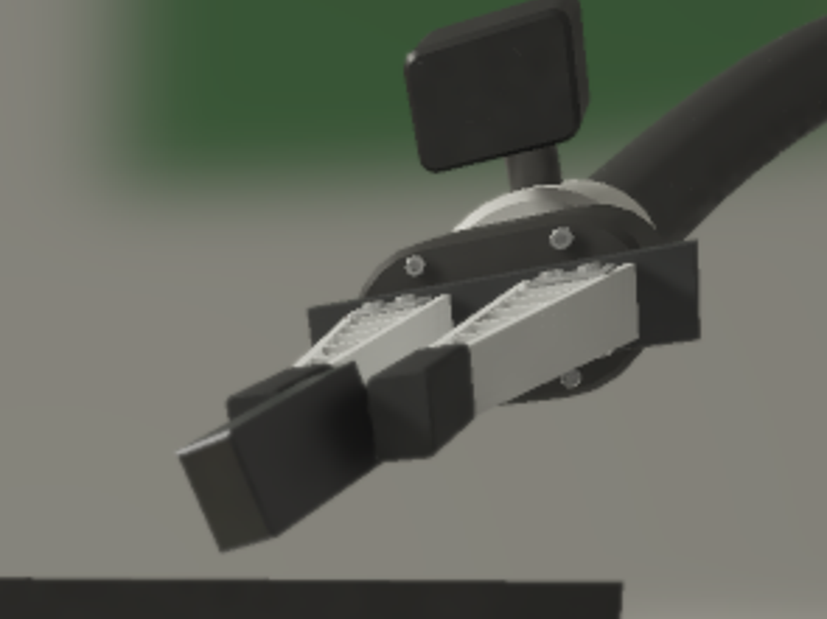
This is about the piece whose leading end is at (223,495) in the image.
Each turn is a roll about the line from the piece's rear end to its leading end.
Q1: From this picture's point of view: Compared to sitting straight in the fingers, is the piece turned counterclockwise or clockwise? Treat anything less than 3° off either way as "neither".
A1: counterclockwise
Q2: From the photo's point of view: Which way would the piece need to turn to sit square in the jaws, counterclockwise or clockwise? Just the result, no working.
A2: clockwise
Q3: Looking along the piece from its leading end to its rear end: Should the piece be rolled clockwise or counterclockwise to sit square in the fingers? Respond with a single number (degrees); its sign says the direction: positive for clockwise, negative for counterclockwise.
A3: 15
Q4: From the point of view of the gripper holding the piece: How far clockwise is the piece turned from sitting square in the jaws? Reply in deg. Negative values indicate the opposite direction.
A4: 15
